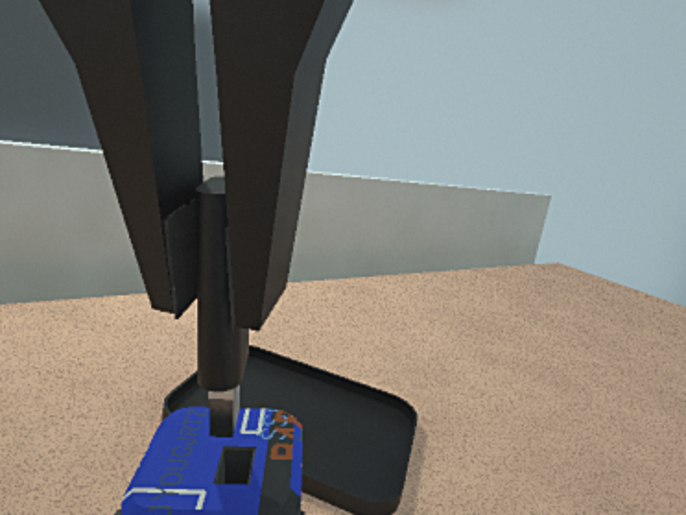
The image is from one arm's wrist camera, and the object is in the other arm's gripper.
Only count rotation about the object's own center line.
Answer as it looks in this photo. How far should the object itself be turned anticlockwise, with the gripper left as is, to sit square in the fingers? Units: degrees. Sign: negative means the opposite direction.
-16
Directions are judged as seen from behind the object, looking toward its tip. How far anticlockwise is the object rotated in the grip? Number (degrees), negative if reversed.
+16
